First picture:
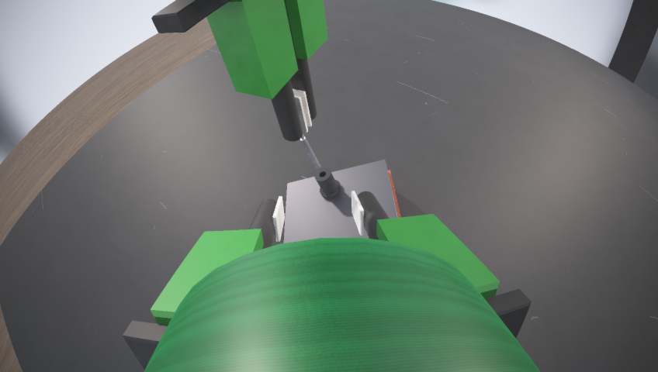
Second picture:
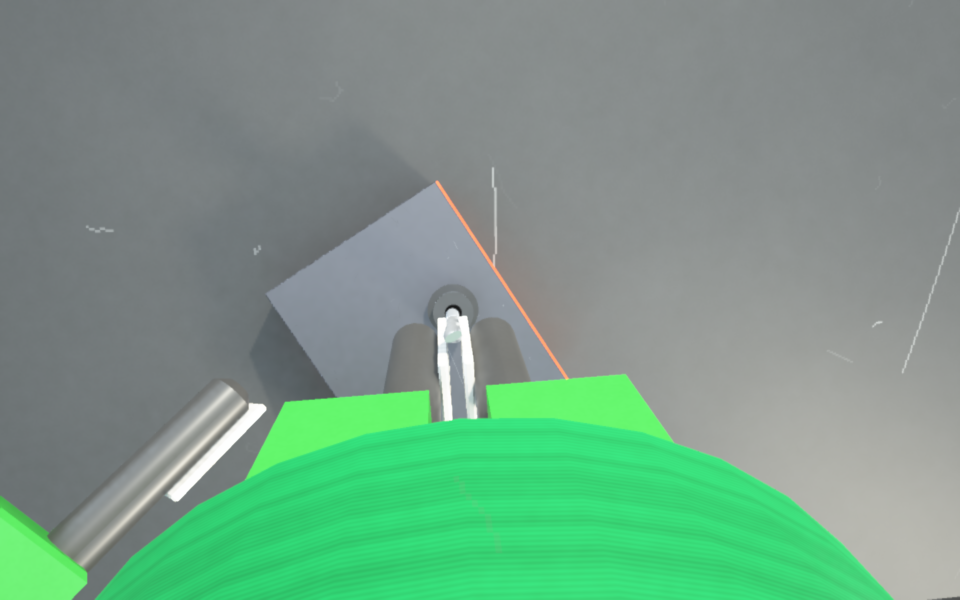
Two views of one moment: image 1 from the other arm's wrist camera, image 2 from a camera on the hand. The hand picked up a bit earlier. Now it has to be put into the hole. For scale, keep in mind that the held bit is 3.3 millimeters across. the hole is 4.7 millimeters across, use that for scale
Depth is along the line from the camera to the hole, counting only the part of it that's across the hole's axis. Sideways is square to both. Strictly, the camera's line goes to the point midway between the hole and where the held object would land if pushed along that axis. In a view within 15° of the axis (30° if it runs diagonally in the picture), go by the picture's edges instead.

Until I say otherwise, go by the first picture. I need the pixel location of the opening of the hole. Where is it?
(322, 174)
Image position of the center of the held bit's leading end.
(318, 167)
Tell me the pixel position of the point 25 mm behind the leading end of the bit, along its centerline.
(302, 139)
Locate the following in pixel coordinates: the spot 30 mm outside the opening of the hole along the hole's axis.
(304, 141)
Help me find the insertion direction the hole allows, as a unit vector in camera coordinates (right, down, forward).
[0.32, 0.59, 0.75]
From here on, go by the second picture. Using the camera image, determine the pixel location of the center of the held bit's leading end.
(452, 314)
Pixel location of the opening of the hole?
(453, 313)
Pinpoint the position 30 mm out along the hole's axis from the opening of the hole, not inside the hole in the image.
(454, 321)
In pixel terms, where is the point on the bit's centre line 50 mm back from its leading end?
(453, 333)
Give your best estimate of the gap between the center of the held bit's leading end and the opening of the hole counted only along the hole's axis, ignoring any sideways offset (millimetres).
7 mm
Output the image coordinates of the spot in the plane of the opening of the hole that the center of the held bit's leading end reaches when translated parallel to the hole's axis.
(452, 313)
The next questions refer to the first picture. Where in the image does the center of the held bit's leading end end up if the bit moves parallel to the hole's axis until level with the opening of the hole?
(322, 174)
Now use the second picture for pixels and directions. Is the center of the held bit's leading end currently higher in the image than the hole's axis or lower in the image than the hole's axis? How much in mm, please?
0 mm
